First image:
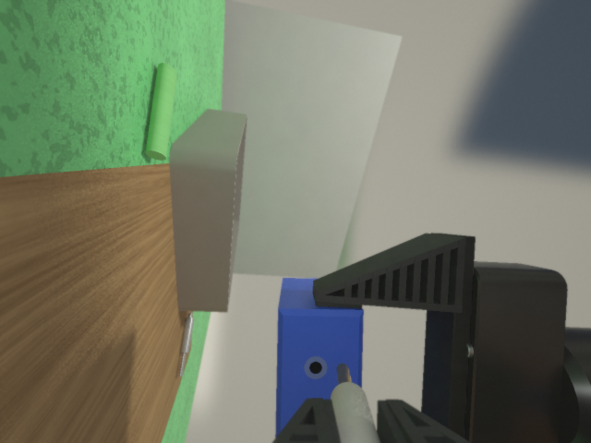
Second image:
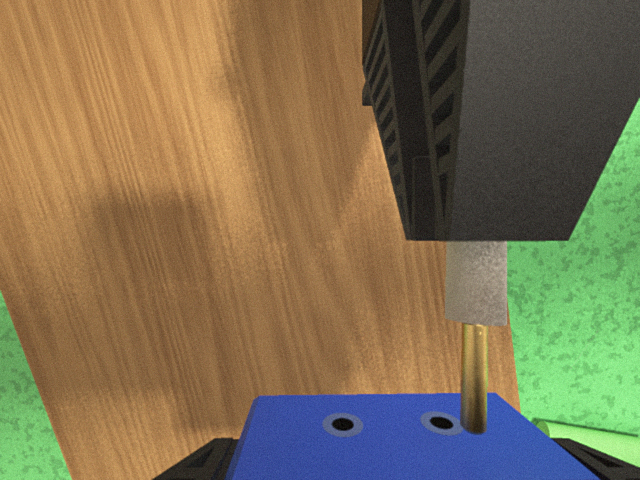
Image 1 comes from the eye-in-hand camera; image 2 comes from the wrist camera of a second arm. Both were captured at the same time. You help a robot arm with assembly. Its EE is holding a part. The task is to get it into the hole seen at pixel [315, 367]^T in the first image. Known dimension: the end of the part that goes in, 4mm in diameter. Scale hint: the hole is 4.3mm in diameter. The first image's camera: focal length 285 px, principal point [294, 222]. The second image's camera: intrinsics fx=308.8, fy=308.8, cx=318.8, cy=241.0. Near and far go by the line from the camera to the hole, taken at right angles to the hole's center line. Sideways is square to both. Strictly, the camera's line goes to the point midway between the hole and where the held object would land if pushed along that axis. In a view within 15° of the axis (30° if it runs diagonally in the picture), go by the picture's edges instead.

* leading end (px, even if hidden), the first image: [342, 368]
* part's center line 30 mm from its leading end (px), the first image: [354, 431]
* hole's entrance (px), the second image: [441, 422]
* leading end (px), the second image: [473, 430]
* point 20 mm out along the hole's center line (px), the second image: [441, 319]
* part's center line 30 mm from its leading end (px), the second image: [475, 250]
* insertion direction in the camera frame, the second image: [0.00, 1.00, 0.01]
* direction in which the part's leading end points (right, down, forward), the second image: [-0.06, 0.99, -0.09]
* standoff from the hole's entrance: 4 mm
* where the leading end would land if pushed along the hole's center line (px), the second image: [473, 452]
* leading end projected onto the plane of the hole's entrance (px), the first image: [340, 362]
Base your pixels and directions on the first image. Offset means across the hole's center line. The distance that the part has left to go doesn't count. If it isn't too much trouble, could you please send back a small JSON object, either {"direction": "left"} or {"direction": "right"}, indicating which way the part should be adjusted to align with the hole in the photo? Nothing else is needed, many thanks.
{"direction": "left"}
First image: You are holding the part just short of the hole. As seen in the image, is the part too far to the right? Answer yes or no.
Yes
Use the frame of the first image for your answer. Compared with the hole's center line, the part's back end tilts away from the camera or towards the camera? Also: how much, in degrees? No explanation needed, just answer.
towards, 4.6°
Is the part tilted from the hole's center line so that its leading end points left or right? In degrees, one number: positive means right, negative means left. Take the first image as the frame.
+4.1
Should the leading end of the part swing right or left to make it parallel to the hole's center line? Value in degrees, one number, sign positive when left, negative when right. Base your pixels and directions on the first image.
+4.1
